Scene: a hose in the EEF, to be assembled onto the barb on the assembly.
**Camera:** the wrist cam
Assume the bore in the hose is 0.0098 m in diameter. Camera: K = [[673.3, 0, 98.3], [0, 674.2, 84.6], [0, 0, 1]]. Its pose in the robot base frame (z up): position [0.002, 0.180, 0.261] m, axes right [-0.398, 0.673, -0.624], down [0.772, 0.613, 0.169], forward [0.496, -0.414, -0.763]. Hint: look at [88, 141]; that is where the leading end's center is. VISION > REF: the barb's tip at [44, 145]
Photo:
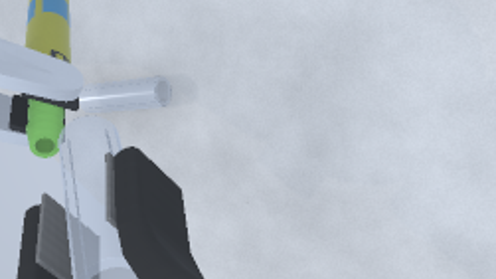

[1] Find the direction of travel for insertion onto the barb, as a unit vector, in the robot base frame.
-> [0.02, -0.71, -0.70]
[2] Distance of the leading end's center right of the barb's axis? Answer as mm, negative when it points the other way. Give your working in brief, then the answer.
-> Leading end at [88, 141], barb at [44, 145]
Gap along the axis ≈ 0.7 mm
Pushed straight on, it lands at [88, 139]
Its miss has a component of 43.9 px right
Scale that way ≈ 4.25 px/mm
Offset = 43.9 / 4.25 = 10.3 mm
=> 10.3
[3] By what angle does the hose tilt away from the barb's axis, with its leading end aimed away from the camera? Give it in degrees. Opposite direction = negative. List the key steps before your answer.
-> Leading end at [88, 141]
30 mm back along its center line: [104, 227]
If it were straight, that would be at [94, 234]
The difference has a component of 6.0 px towards the camera
At about 3.7 px/mm, that's 6.0 / 3.7 = 1.6 mm
Its tail end leans asin(1.6 / 30) = 3° that way, so its leading end points away from the camera
=> 3
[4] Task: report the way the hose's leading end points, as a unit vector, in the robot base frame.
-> [0.09, -0.74, -0.67]
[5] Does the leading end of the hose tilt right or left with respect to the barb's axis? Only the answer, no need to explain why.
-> Left
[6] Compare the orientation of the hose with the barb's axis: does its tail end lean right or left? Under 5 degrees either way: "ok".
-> ok
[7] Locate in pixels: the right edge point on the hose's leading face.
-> [119, 139]
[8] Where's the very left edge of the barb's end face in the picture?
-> [29, 146]
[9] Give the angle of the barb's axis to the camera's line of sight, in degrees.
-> 38 degrees
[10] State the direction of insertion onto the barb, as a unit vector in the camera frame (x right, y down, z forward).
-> [-0.05, -0.54, 0.84]
